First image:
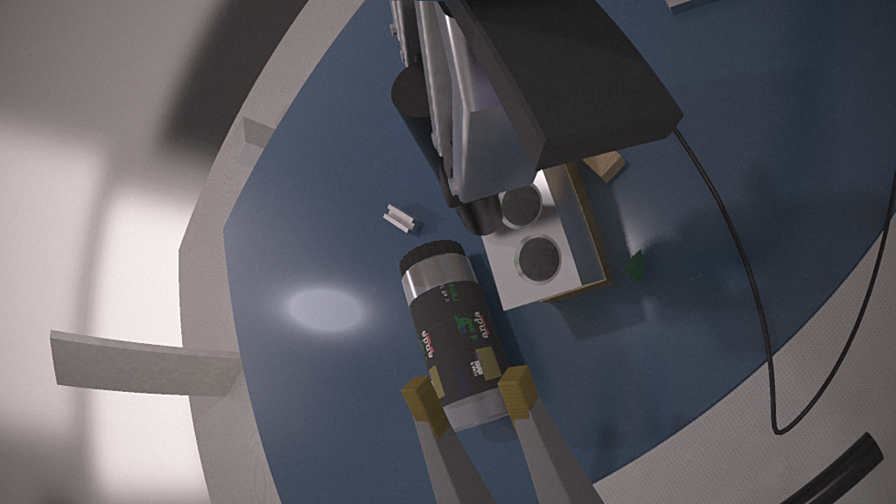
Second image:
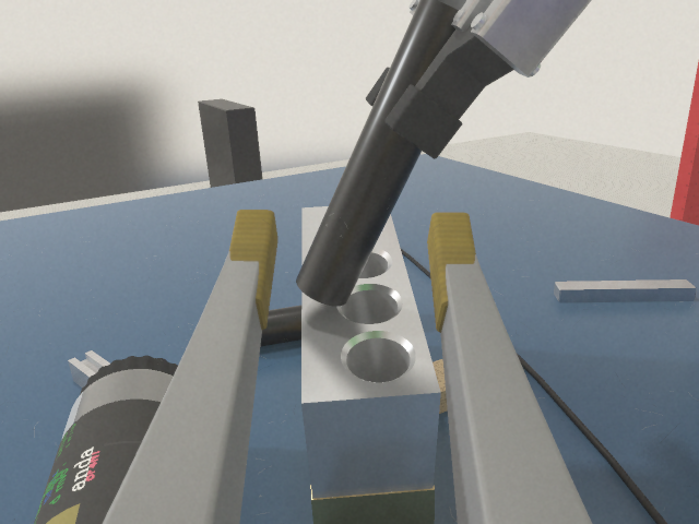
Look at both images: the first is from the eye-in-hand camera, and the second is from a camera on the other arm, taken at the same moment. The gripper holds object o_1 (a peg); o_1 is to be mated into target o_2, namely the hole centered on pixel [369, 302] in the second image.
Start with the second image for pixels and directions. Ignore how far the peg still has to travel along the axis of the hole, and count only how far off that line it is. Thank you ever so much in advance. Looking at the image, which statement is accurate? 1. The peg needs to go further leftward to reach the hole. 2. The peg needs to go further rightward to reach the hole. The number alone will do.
2
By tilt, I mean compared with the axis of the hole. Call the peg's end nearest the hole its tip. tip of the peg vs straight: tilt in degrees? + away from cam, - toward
-7.7°
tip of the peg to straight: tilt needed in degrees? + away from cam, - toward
+7.7°
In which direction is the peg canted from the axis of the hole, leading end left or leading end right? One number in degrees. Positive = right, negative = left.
-25.9
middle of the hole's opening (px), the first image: (519,204)
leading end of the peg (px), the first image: (482,216)
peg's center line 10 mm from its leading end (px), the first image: (479,209)
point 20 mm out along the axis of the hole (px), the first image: (501,199)
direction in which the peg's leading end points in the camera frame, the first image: [0.22, 0.25, 0.94]
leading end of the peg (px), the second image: (322,289)
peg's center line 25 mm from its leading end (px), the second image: (346,237)
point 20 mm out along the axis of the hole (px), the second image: (368,262)
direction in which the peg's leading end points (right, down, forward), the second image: [-0.40, 0.83, 0.38]
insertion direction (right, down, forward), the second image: [0.03, 0.84, 0.55]
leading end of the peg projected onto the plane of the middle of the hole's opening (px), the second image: (323,306)
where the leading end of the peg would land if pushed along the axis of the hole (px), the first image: (490,217)
